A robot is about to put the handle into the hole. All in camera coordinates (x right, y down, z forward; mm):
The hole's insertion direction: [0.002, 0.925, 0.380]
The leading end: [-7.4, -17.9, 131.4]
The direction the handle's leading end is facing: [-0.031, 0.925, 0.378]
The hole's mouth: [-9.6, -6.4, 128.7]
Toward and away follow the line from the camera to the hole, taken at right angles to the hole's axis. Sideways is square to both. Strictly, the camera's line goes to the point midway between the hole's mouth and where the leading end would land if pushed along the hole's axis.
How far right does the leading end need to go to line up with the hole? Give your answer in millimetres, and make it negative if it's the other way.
-2.7

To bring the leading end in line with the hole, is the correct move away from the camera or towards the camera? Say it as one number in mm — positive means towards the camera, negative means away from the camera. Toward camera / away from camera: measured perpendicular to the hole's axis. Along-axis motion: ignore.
6.7

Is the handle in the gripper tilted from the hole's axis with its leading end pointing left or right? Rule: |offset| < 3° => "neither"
neither
